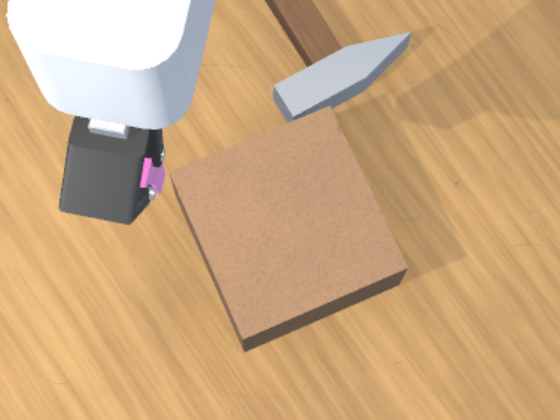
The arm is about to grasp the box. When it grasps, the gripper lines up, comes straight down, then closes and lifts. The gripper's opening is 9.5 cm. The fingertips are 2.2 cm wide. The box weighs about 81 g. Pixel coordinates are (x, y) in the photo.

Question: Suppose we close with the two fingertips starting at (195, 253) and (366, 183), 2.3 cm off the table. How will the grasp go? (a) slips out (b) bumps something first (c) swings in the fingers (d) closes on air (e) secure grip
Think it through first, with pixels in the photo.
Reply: Way in: clear.
The fingers overlap it by 1.6 cm from their tips.
Width at the pads: 8.8 cm
Once gripped, the pads press on it head-on.
Weight: about 81 g
Center of mass: (286, 229), 0.6 cm horizontally from the middle of where it's gripped
The pads can hold that.
Answer: e
